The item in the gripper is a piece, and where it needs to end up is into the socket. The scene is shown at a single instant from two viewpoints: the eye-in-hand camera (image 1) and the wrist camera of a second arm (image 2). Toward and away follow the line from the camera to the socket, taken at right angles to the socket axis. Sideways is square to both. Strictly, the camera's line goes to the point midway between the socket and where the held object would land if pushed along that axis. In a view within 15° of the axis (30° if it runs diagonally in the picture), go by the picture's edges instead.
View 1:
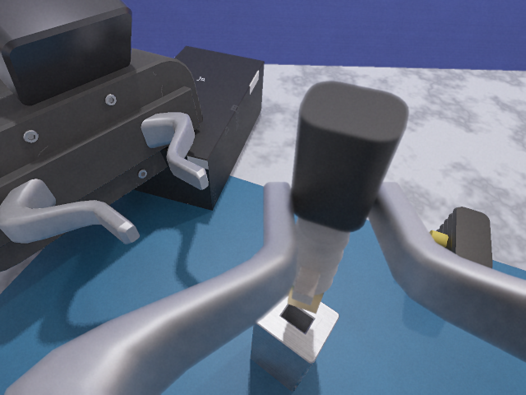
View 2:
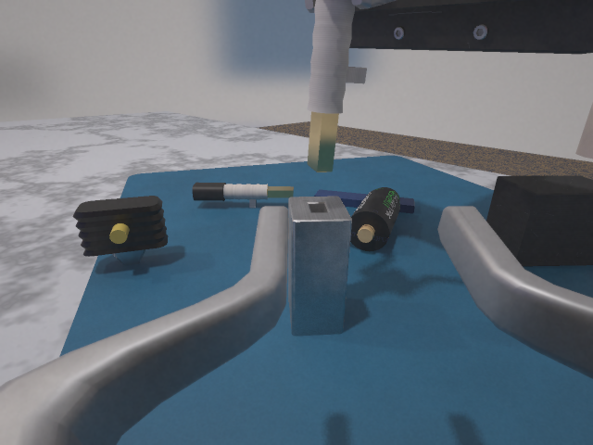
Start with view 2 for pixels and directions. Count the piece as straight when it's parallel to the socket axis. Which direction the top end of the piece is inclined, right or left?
It is inclined to the right.
